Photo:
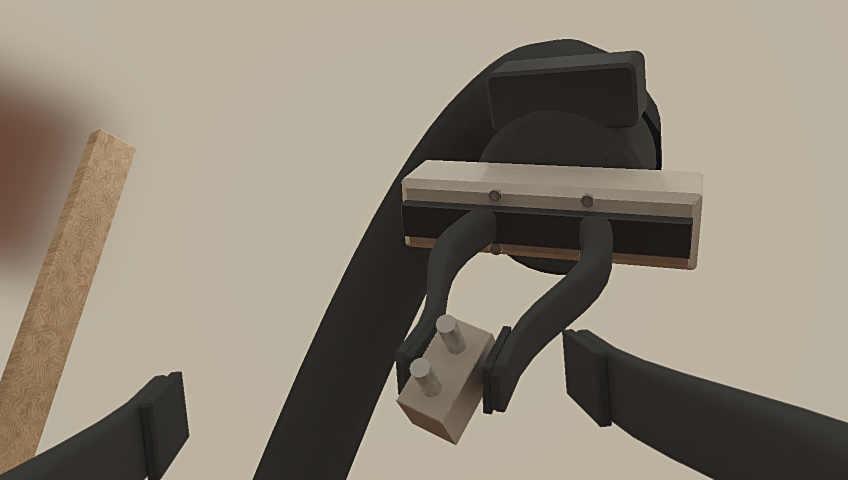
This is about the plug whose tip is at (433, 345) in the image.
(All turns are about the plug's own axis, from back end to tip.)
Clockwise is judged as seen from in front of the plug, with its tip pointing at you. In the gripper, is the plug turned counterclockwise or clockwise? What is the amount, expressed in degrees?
Clockwise, 16°
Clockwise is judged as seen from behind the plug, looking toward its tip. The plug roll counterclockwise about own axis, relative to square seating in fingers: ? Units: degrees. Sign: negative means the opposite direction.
16
